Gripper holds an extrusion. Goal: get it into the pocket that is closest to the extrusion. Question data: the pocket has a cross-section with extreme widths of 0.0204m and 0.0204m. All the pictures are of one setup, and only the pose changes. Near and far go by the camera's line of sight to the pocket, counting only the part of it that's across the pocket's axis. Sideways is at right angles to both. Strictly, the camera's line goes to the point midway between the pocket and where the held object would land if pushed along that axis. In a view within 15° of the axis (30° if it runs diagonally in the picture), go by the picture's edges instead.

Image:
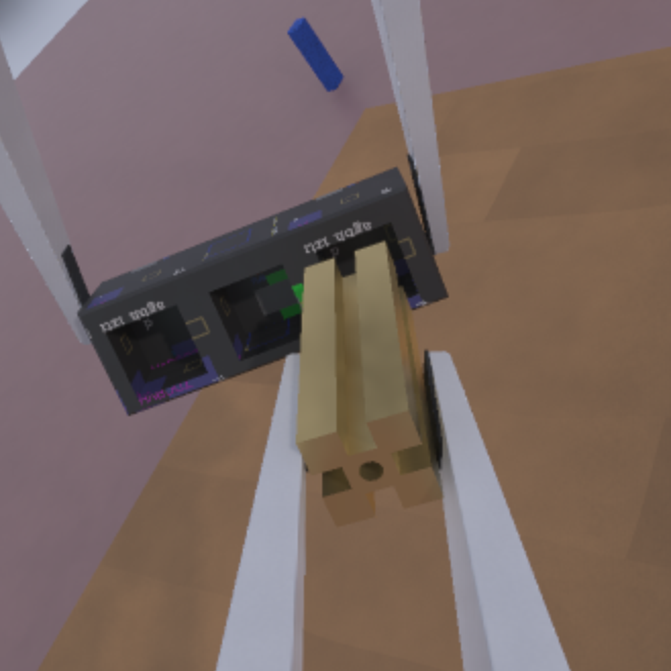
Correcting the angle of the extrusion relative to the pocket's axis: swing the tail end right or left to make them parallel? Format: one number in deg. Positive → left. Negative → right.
-2

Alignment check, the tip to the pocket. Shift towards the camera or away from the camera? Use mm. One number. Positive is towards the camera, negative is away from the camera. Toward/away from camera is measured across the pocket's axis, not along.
0

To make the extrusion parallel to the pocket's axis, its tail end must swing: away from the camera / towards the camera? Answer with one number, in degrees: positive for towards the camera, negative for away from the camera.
11

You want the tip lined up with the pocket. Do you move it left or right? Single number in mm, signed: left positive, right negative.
-3

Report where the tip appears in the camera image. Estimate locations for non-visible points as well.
[358, 289]

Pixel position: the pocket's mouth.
[367, 272]

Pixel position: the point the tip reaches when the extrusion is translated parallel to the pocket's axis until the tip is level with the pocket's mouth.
[356, 272]

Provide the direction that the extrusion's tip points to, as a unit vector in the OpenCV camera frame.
[0.02, -0.44, 0.90]

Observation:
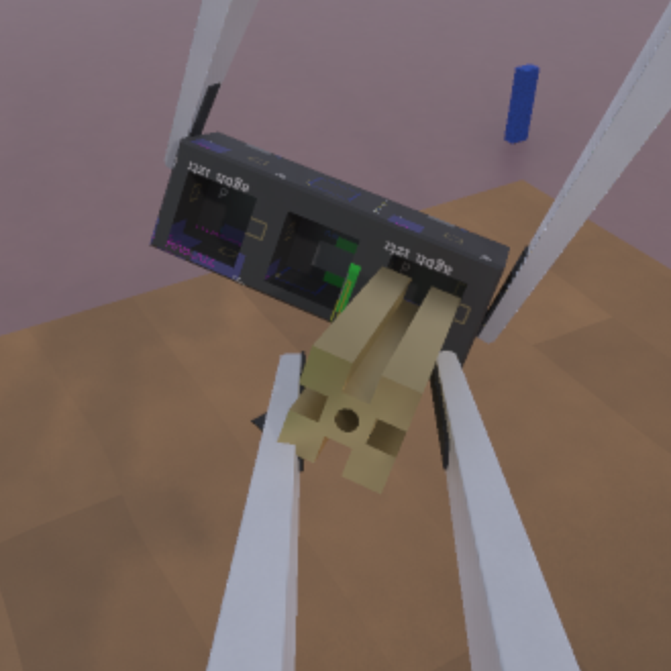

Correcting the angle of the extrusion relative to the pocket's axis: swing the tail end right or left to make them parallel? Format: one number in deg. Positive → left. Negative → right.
0

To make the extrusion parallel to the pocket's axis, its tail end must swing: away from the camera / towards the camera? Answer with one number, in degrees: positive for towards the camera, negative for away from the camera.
0

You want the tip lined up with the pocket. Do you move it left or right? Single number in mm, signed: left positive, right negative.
0

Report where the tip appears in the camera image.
[406, 319]

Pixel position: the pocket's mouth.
[415, 304]

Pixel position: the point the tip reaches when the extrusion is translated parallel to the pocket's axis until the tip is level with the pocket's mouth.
[415, 304]

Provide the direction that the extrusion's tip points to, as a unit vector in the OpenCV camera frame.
[0.27, -0.19, 0.94]

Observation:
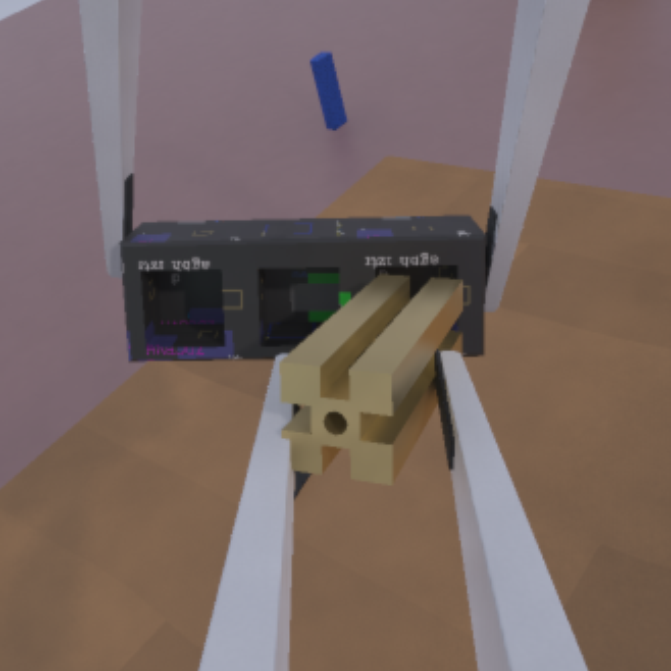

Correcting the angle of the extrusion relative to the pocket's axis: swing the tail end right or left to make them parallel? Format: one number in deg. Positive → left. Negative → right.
-18

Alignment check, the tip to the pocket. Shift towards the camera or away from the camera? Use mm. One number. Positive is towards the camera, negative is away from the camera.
0

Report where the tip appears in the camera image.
[420, 317]

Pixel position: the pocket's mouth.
[416, 305]

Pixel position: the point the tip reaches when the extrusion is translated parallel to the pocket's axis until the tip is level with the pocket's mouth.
[416, 305]

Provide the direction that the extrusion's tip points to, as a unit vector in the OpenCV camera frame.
[0.35, -0.21, 0.91]

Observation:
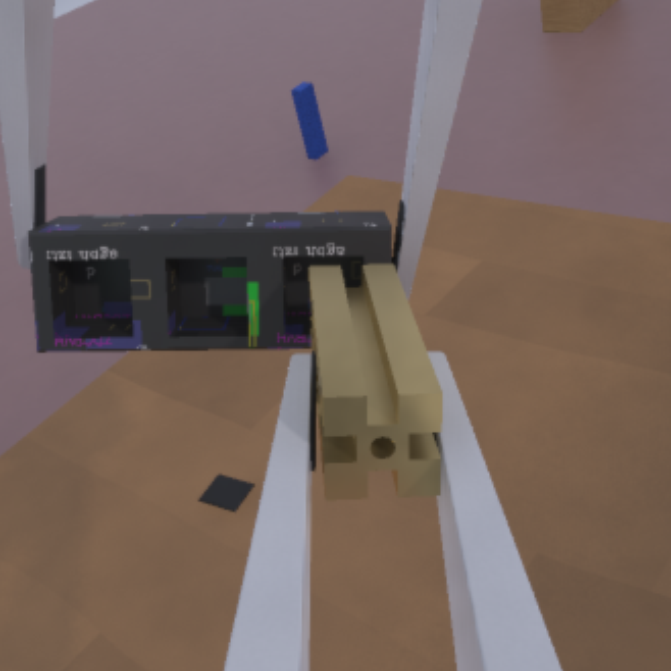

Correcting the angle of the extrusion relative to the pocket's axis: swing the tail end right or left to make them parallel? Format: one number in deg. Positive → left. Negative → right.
3

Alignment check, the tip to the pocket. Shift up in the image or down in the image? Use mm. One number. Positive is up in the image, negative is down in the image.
0

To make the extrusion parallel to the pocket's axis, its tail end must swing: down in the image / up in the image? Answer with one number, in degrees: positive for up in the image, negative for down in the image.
8

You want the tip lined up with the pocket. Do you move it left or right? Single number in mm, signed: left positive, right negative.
7

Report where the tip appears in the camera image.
[351, 304]

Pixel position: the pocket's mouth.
[323, 295]

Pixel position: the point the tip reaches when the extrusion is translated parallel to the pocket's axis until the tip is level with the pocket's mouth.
[350, 294]

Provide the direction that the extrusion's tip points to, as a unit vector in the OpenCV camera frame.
[-0.03, -0.32, 0.95]

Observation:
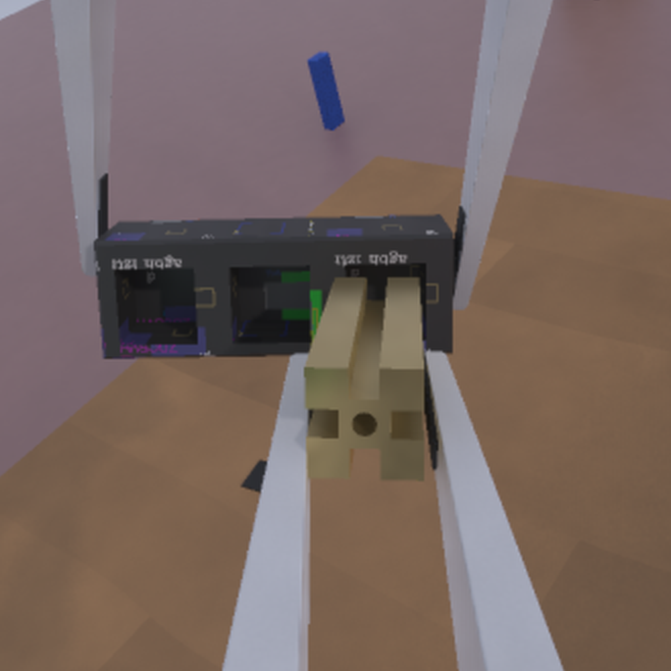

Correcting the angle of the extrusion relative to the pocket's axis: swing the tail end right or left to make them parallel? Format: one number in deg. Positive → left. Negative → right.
-4

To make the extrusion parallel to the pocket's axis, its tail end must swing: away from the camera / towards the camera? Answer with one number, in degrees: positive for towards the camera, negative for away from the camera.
-2

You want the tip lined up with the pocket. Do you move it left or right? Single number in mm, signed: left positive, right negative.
-3

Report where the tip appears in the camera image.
[377, 317]

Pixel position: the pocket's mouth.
[386, 303]

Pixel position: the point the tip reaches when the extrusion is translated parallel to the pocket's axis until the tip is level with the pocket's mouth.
[375, 304]

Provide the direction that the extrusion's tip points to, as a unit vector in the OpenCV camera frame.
[0.11, -0.20, 0.97]

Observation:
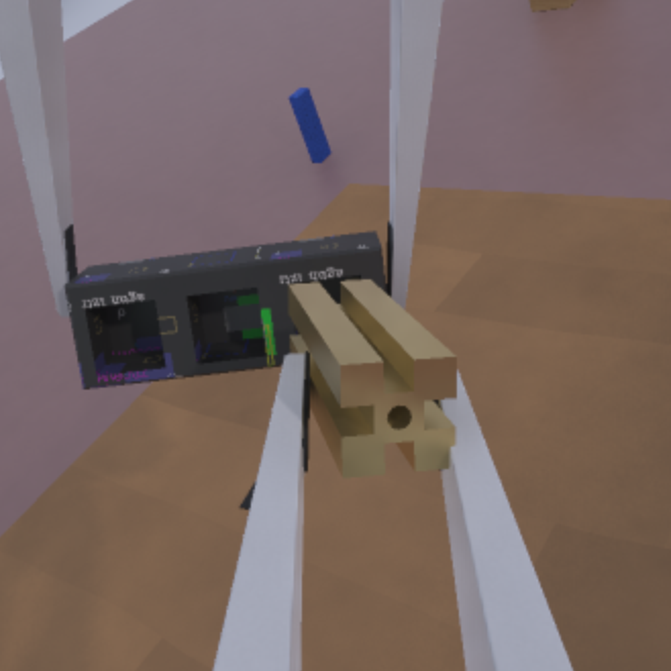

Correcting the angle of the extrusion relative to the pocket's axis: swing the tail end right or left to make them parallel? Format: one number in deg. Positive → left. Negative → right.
10

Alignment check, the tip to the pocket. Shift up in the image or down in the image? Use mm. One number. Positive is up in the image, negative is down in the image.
-8

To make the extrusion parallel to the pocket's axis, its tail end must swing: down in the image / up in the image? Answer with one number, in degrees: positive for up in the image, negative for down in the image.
-1

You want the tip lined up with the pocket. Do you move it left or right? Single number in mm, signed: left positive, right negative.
0

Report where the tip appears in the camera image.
[330, 322]

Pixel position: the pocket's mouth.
[328, 313]

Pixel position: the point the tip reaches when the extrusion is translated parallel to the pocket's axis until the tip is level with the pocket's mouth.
[328, 288]

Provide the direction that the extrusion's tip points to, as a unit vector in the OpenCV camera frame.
[-0.15, -0.17, 0.97]

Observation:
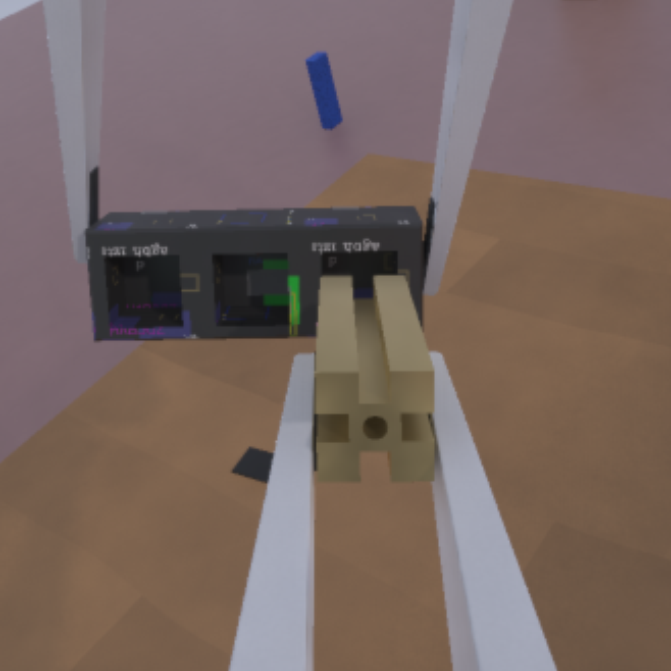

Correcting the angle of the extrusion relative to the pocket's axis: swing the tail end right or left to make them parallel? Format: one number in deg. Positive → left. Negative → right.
0

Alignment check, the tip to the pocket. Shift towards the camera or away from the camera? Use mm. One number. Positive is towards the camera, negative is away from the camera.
0

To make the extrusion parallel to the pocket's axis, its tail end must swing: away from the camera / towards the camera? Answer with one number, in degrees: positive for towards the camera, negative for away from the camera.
0

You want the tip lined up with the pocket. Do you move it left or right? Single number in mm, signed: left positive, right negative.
0

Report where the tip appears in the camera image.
[362, 316]

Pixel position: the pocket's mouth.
[359, 288]

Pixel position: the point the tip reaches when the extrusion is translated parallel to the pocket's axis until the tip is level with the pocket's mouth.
[359, 288]

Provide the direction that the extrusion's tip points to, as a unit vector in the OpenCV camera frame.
[0.03, -0.22, 0.98]

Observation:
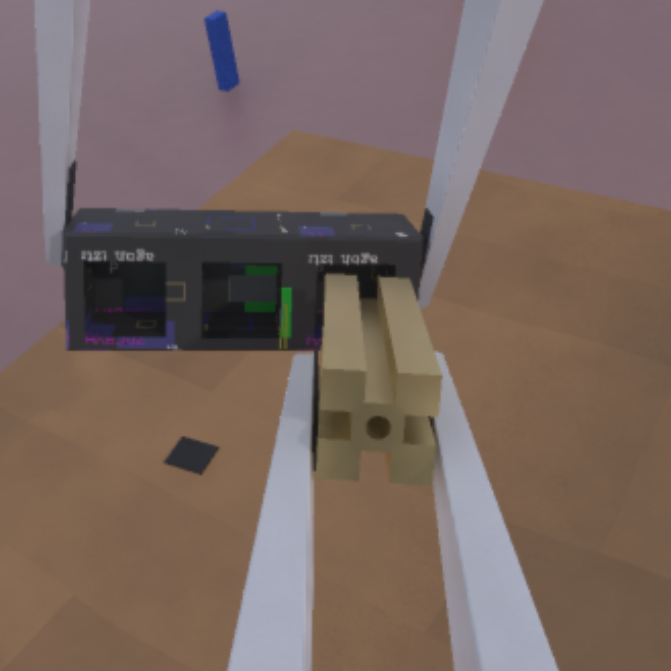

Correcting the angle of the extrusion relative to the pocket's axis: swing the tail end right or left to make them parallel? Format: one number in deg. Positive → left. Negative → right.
-5

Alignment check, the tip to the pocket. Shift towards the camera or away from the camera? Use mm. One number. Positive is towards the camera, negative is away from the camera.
-2

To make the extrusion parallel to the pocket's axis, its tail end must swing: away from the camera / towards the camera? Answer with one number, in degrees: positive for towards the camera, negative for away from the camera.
-5

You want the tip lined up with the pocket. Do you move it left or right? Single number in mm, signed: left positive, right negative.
1

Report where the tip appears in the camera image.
[364, 316]

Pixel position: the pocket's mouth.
[354, 301]

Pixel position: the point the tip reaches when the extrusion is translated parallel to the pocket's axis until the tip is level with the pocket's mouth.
[354, 294]

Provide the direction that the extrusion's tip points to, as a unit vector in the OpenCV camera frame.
[0.03, -0.22, 0.98]
